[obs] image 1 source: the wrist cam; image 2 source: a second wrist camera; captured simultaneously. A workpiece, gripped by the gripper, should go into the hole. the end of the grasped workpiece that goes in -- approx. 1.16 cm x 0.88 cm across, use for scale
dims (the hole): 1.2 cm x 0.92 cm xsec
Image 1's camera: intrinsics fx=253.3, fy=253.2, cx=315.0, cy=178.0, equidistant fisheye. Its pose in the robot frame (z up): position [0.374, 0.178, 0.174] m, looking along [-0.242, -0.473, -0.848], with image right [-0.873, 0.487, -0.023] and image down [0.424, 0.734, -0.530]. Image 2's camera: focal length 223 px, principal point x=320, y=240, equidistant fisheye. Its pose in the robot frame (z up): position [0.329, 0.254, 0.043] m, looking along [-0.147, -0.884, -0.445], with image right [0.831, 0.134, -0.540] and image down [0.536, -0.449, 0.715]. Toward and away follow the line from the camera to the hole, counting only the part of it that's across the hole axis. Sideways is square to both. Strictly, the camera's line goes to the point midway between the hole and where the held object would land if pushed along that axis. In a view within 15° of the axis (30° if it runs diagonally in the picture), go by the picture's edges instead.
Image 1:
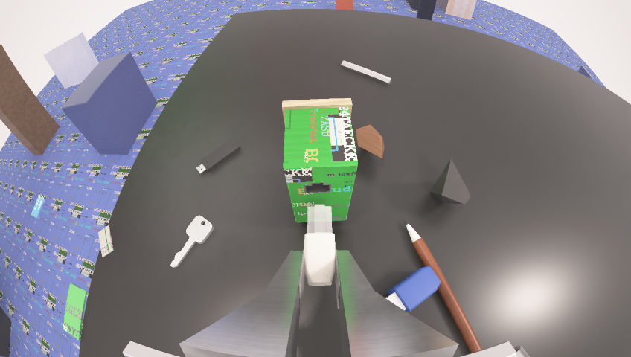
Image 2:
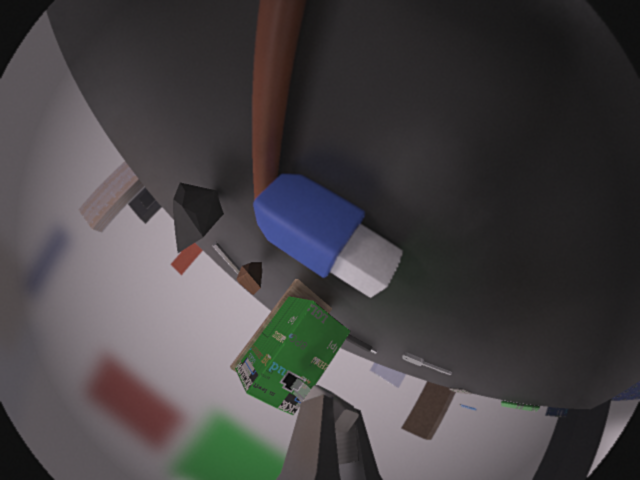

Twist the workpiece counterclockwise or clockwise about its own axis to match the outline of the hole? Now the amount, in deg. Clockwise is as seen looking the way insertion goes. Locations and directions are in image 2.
0°
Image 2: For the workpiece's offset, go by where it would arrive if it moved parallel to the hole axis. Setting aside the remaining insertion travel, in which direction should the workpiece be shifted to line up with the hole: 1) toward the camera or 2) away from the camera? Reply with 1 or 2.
2
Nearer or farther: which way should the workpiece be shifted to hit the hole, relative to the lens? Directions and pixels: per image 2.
Farther
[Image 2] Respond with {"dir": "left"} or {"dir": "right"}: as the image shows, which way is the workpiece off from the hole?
{"dir": "right"}
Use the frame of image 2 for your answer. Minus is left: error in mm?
1 mm
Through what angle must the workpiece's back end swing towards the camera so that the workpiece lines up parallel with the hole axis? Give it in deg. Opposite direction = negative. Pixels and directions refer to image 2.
2
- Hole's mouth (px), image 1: x=317, y=188
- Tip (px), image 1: x=319, y=208
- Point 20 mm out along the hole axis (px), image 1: x=319, y=224
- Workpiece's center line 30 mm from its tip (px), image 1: x=319, y=267
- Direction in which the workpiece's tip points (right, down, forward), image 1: [0.01, -0.85, 0.53]
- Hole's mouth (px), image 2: x=293, y=381
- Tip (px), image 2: x=301, y=386
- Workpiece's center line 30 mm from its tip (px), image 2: x=334, y=413
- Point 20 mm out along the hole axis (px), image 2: x=309, y=396
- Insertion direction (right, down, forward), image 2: [-0.50, 0.16, 0.85]
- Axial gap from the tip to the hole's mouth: 11 mm
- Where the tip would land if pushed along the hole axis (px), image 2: x=293, y=379
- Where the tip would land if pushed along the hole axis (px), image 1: x=318, y=190
